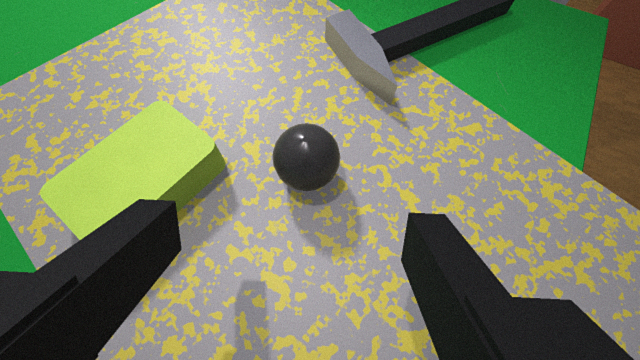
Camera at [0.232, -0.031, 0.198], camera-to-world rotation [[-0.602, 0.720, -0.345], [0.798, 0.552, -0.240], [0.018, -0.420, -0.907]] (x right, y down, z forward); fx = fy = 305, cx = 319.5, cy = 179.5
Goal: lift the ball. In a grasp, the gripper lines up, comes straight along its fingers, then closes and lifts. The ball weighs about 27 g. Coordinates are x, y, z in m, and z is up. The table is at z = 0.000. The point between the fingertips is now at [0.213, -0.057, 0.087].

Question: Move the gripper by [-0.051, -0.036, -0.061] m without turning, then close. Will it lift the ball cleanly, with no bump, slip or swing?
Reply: Yes
